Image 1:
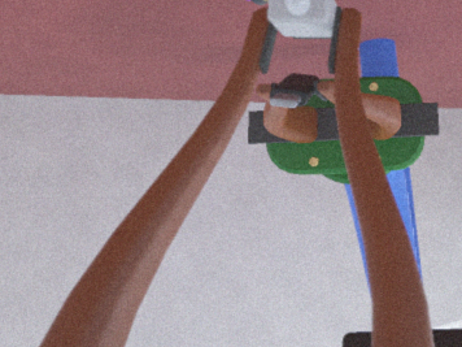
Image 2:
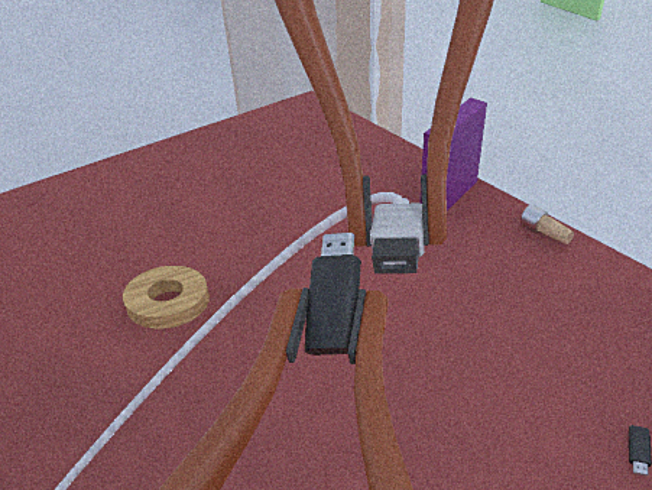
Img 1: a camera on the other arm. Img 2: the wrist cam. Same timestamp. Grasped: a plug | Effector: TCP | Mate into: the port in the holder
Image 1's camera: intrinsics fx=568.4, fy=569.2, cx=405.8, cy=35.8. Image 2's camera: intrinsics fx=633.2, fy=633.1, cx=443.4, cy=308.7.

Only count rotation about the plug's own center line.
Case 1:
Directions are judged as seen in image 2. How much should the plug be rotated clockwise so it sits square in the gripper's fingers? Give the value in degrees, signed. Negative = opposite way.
9
